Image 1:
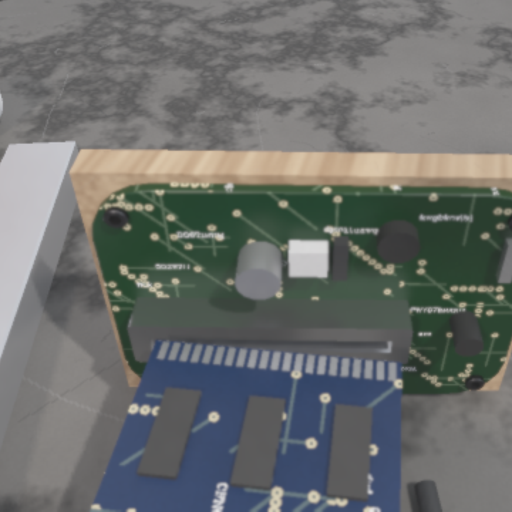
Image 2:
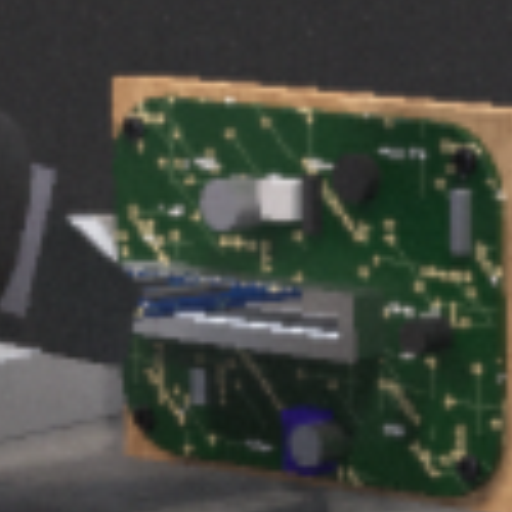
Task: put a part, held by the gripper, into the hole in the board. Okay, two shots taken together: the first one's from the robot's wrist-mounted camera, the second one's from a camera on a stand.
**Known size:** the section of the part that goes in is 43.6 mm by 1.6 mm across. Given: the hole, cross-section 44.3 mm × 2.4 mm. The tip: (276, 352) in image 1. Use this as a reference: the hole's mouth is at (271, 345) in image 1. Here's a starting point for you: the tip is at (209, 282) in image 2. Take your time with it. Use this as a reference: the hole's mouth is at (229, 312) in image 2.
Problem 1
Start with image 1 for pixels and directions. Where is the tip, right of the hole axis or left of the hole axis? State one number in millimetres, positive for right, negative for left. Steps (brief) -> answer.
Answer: Tip at (276, 352), hole at (271, 345)
Gap along the axis ≈ 5.6 mm
Pushed straight in, it lands at (278, 327)
Its miss has a component of 6.1 px right
Scale that way ≈ 5.39 px/mm
Offset = 6.1 / 5.39 = 1.1 mm
=> +1.1

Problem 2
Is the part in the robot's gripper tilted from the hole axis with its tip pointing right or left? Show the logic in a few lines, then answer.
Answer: Tip at (276, 352)
20 mm back along its center line: (255, 462)
If it were straight, that would be at (270, 463)
The difference has a component of 15.2 px left
At about 6.63 px/mm, that's 15.2 / 6.63 = 2.3 mm
Its tail end leans asin(2.3 / 20) = 7° that way, so its tip points right
=> Right

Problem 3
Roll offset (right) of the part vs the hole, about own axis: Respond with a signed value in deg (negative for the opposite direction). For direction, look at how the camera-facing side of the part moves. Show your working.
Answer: Across its tip, its midline runs from (158, 342) to (399, 364)
Matched to the hole, that would run from (158, 340) to (399, 366)
So it's rolled about 1° left
=> -1

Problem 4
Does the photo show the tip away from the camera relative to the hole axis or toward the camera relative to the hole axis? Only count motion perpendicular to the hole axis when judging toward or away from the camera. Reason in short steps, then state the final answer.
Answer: Image 1: tip at (276, 352), hole at (271, 345)
Image 2: tip at (209, 282), hole at (229, 312)
Let g be the gap along the axis, d the offset away from image 1's camera, and s the offset to the right in image 1
s ≈ 1.1 mm
In image 1 it looks 1.1 mm out along the axis: 0.8 g + 0.6 d = 1.1
In image 2 it looks -5.1 mm across the axis (down is positive): 0.96 d + 0.27 s = -5.1
Solving: g = 5.6 mm, d = -5.6 mm
=> Toward
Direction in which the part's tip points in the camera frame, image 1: [0.12, -0.60, 0.79]
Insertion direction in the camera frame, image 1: [0.00, -0.61, 0.79]
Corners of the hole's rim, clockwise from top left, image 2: (127, 291), (334, 318), (334, 334), (128, 306)
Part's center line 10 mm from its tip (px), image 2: (158, 288)
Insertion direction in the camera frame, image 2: [0.58, -0.21, 0.79]
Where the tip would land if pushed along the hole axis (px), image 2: (235, 278)
